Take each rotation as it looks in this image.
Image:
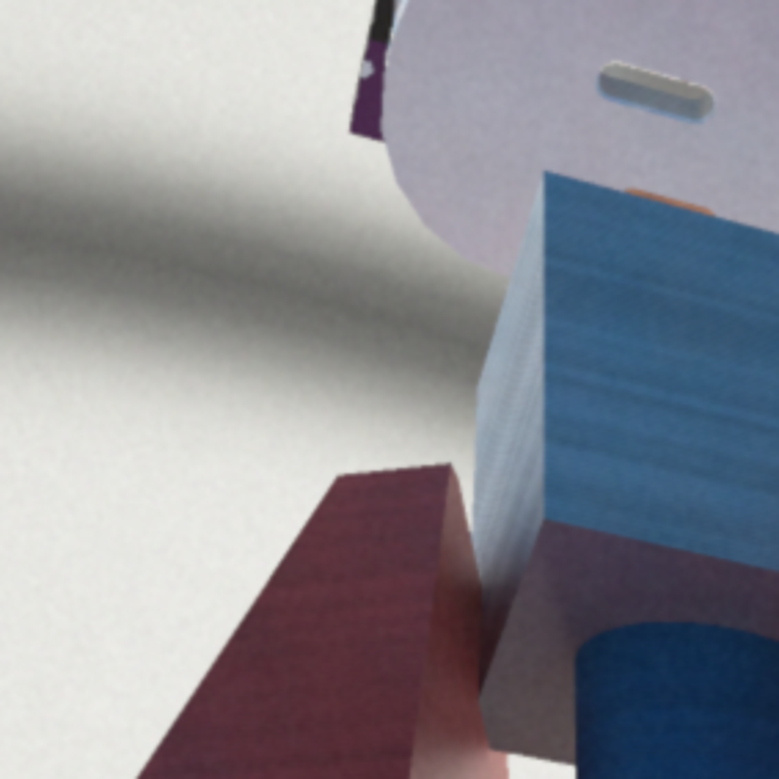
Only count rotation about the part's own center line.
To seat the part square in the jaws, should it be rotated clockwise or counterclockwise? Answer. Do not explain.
Counterclockwise
